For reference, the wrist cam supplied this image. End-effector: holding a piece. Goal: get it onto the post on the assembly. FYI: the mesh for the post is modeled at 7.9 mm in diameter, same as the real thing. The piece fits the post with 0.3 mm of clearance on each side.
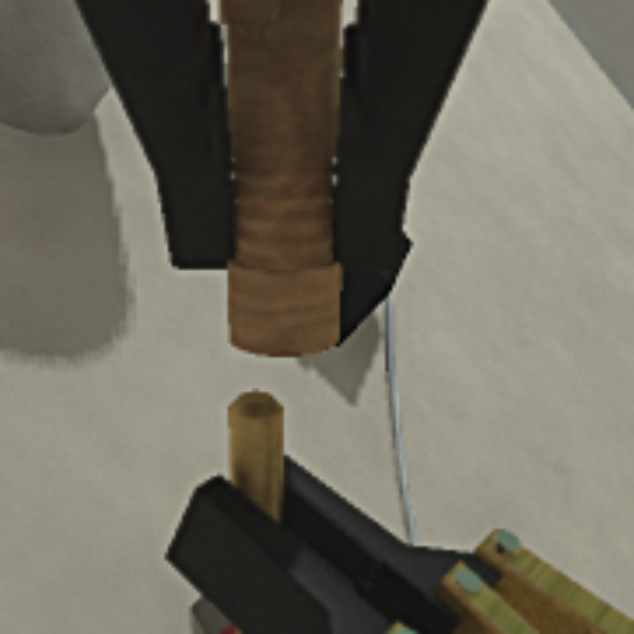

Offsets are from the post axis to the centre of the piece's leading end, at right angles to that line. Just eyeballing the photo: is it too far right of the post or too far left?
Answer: It's too far right.
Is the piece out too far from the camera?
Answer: Yes
